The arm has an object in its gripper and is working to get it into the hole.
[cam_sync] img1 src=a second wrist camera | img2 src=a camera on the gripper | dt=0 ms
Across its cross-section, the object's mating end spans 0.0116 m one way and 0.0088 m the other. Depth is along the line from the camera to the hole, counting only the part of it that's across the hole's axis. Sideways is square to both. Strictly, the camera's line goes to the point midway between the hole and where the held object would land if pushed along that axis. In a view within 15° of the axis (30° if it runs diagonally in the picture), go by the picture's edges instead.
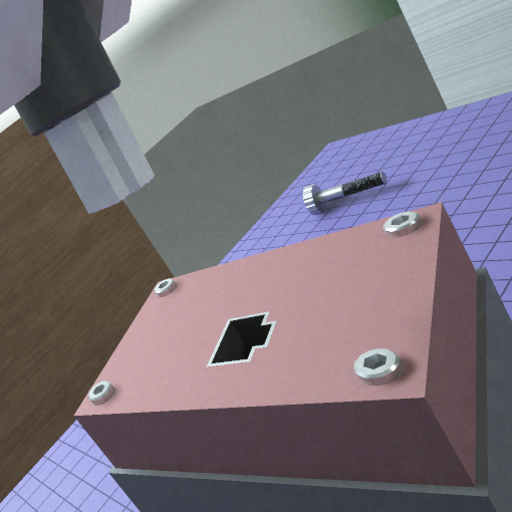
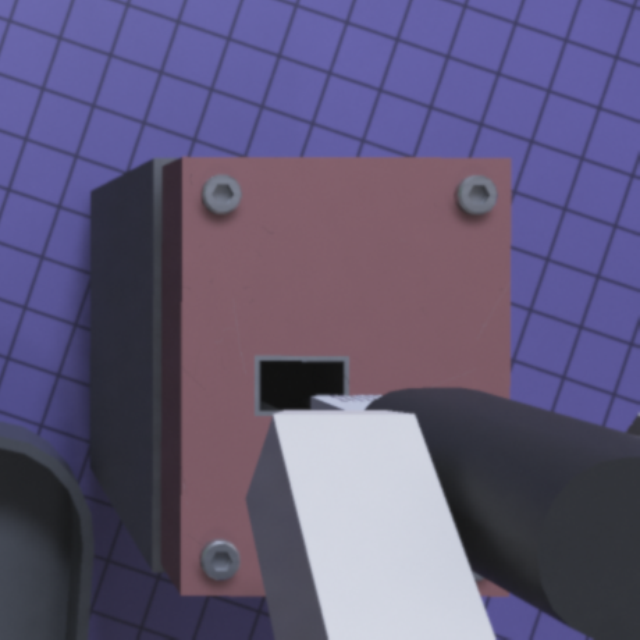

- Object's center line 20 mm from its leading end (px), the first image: x=62, y=82
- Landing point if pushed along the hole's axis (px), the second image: x=268, y=386

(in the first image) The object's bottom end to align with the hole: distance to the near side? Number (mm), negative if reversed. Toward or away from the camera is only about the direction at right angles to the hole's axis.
-3.9

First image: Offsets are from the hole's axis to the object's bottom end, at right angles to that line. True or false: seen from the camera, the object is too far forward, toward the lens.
True
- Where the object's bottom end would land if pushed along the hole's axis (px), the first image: x=231, y=356
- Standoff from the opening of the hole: 36.4 mm
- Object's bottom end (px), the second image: x=359, y=424

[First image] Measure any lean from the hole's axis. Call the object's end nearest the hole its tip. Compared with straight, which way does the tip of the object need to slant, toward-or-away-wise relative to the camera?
Away from the camera

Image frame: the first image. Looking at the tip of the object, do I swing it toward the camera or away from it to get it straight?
Away

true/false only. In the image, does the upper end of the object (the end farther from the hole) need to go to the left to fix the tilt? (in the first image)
true

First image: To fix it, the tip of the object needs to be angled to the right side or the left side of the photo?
It needs to be angled to the right side.
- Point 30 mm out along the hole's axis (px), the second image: x=380, y=415
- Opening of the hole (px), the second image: x=301, y=385
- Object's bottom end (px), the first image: x=121, y=193
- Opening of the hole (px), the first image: x=238, y=339
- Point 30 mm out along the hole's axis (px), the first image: x=153, y=210
